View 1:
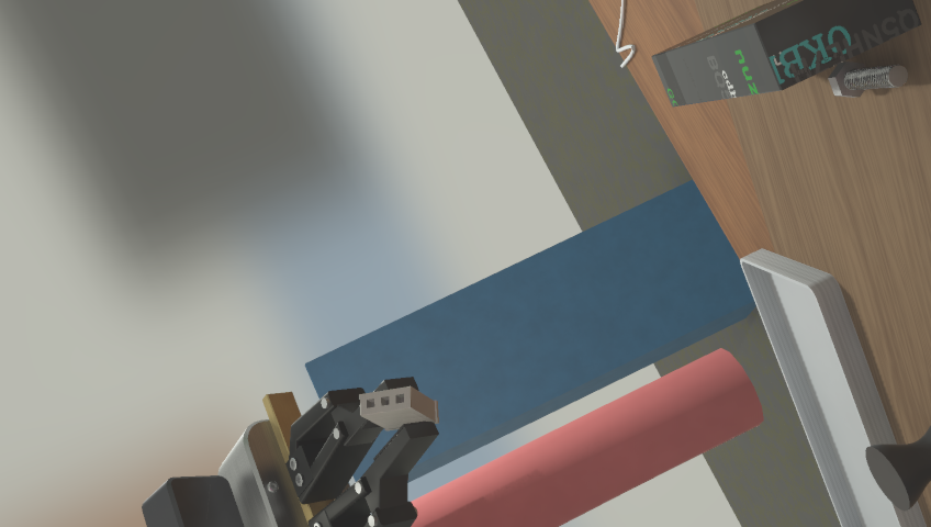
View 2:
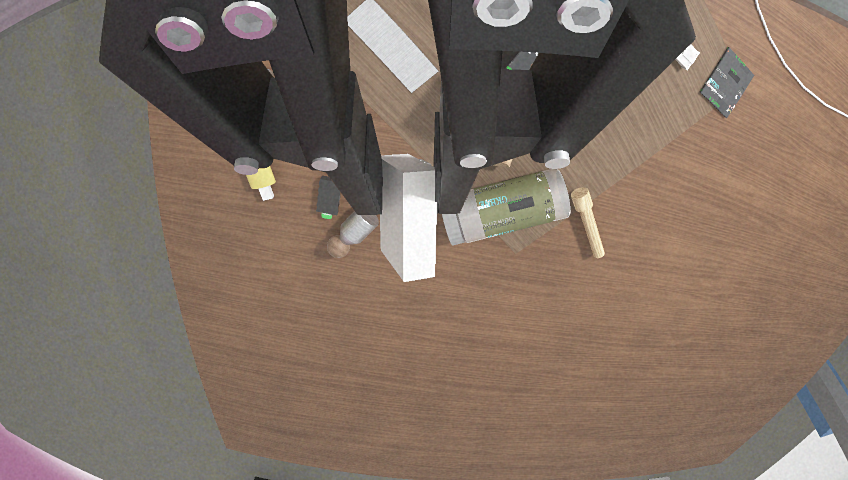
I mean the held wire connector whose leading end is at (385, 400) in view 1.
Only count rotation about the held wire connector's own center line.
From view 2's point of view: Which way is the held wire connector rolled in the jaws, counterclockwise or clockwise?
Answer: Counterclockwise
